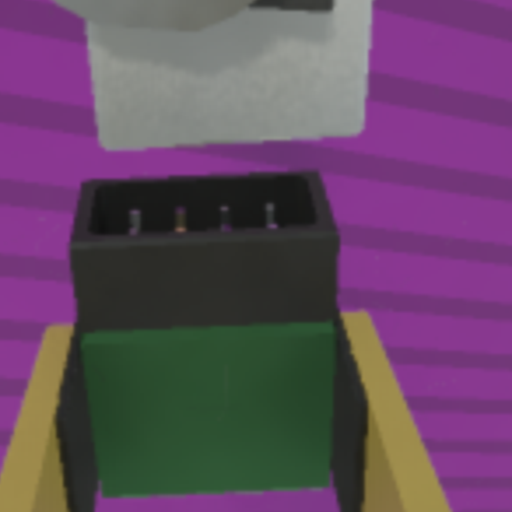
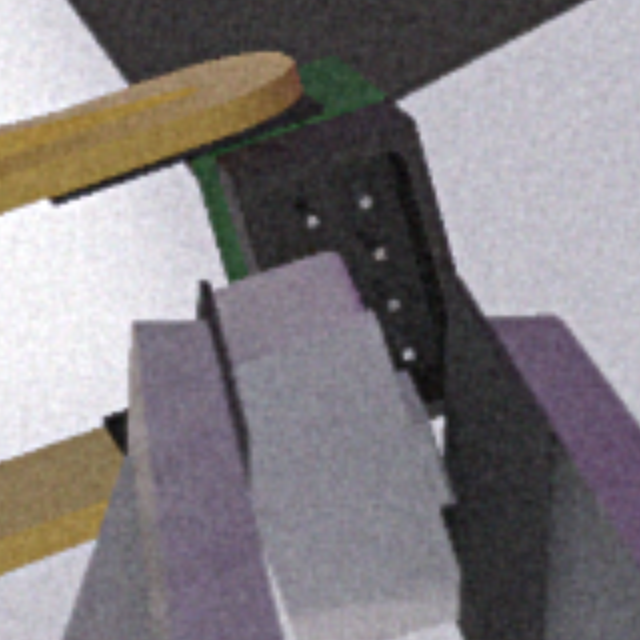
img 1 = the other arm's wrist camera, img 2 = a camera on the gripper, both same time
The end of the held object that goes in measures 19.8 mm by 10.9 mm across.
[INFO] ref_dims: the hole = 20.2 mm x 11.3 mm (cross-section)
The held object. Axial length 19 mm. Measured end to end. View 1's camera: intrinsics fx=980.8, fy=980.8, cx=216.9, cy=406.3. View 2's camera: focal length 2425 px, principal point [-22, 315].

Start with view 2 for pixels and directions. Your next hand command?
Tilt the held object's rear end 5 deg to the right, pivoting on its leading end. Roll it 2 deg clockwise, as seen from its rear end. Move the held object 6.6 mm to the right and 4.5 mm toward the top of the picture. Then slide it straight in.
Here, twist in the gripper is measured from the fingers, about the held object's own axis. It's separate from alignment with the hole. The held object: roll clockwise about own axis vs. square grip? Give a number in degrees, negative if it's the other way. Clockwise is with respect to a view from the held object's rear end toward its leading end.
-19
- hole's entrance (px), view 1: [202, 203]
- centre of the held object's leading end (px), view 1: [227, 113]
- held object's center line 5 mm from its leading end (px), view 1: [225, 49]
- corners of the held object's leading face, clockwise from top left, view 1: [102, 92], [341, 78], [365, 136], [99, 152]
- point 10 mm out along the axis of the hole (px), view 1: [197, 94]
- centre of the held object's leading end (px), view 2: [306, 396]
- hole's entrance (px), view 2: [365, 293]
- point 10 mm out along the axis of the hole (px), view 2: [396, 330]
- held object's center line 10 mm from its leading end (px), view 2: [322, 445]
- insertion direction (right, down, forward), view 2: [-0.07, -0.27, 0.96]
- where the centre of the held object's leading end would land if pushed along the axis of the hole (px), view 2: [277, 352]
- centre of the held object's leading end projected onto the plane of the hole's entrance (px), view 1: [230, 239]
